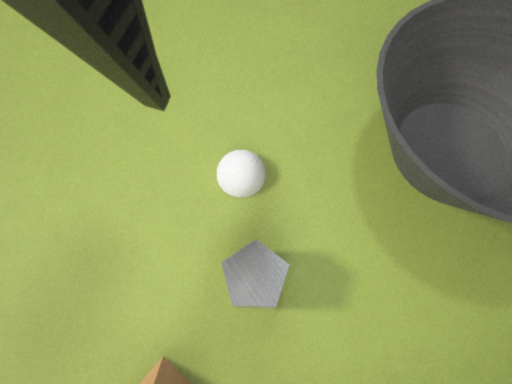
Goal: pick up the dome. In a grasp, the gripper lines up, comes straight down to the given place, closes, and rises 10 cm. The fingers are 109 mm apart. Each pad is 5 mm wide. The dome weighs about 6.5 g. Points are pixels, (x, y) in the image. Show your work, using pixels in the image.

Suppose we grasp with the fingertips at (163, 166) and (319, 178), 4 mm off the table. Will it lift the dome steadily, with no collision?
Way in: clear.
The fingers overlap it by 13 mm from their tips.
Width at the pads: 33 mm
Once gripped, the pads press on it about 15° from head-on.
Weight: about 6.5 g
Center of mass: (241, 170), 0 mm horizontally from the middle of where it's gripped
The pads can hold that.
Answer: Yes
